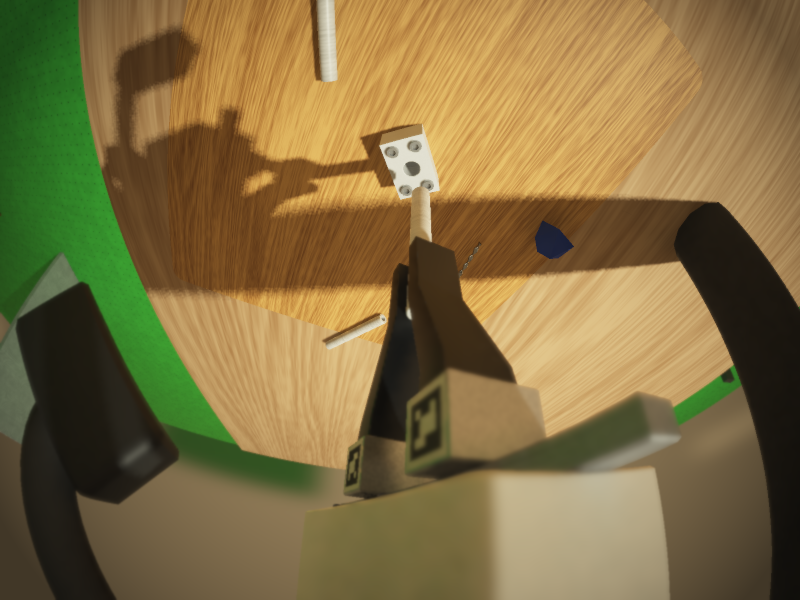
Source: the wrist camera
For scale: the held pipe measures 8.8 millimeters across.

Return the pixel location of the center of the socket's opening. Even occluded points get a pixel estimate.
[411, 169]

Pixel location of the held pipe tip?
[420, 194]

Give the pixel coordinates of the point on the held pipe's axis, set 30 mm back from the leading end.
[420, 230]

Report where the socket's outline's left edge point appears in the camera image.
[403, 169]

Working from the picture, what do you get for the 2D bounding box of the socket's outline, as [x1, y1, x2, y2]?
[403, 161, 420, 176]

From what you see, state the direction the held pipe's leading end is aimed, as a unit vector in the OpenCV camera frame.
[0.05, -0.75, 0.66]

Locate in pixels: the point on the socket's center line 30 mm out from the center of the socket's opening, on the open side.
[410, 197]

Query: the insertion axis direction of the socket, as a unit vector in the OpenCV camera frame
[0.04, -0.75, 0.65]

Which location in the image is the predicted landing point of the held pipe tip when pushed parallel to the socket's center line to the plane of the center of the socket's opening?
[420, 172]

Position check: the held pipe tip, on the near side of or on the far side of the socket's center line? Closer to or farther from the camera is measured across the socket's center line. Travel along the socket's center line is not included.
Far side

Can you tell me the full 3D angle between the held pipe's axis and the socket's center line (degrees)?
1°
